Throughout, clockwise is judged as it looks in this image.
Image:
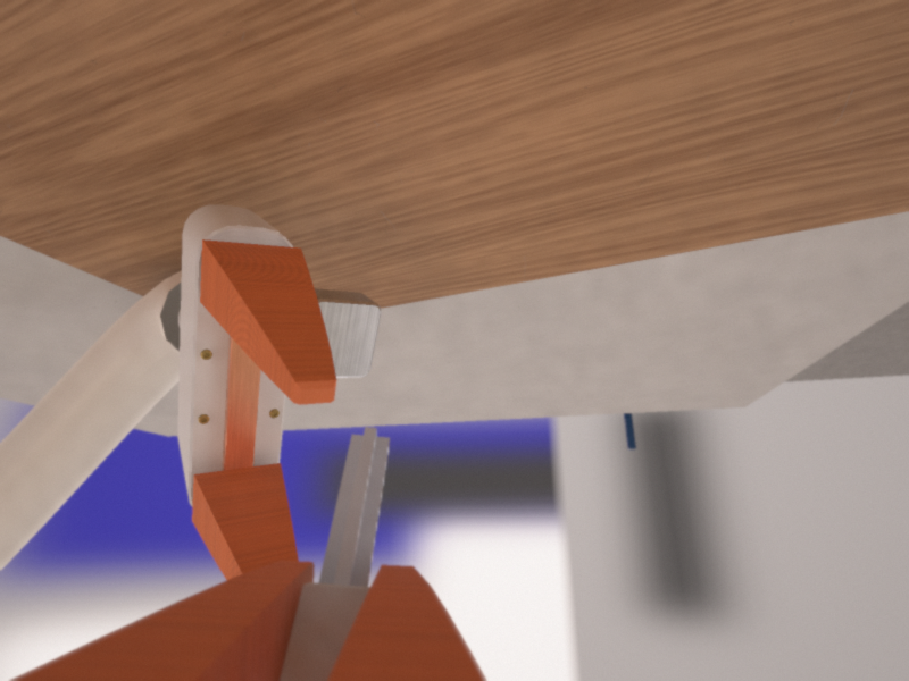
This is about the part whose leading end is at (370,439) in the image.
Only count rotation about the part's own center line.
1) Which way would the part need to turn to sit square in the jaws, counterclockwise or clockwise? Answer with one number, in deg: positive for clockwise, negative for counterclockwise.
-4
